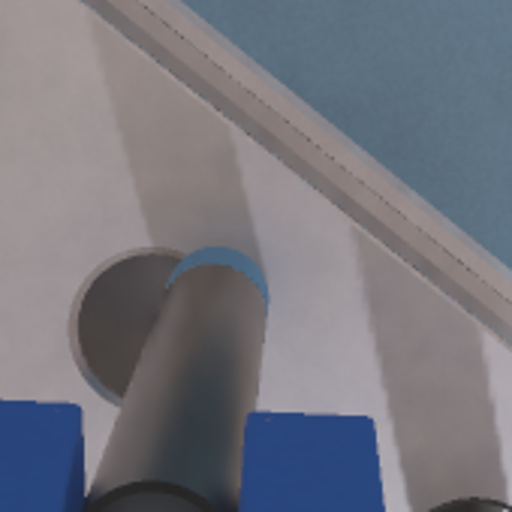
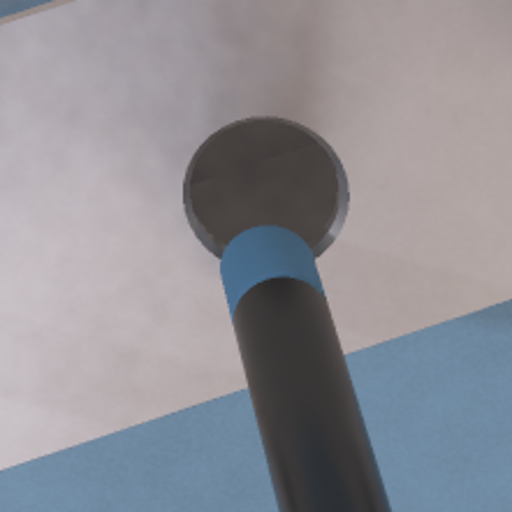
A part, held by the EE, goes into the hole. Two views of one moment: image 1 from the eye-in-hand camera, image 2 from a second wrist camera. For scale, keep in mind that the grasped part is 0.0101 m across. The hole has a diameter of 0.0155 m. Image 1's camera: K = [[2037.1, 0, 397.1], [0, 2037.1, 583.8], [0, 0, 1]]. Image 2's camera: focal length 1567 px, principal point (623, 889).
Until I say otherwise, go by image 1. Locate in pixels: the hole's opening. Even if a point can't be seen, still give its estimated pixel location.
(154, 332)
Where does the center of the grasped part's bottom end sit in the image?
(218, 295)
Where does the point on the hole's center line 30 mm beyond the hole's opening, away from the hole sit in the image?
(128, 404)
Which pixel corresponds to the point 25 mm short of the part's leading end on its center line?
(205, 349)
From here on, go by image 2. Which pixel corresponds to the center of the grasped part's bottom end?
(266, 264)
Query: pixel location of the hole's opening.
(267, 198)
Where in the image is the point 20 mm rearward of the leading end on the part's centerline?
(297, 375)
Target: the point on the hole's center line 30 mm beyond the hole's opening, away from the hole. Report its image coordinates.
(317, 369)
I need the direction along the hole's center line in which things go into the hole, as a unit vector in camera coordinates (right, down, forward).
[-0.28, -0.78, 0.56]
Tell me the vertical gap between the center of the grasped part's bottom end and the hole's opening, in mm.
0.2
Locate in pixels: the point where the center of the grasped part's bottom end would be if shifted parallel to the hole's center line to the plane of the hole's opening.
(266, 263)
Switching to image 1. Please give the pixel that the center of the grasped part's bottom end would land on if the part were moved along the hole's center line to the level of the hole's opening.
(218, 295)
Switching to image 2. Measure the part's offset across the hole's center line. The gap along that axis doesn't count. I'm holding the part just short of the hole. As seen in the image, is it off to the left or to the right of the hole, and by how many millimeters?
To the left, 2.0 mm
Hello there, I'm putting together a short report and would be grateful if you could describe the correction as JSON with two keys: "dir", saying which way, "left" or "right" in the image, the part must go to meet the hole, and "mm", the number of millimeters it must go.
{"dir": "right", "mm": 2.0}
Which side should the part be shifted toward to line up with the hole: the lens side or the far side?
the lens side
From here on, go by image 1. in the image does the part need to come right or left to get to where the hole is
left
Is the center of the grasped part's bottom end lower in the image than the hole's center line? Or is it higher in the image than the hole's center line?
Higher
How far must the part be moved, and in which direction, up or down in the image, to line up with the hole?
3.7 mm down
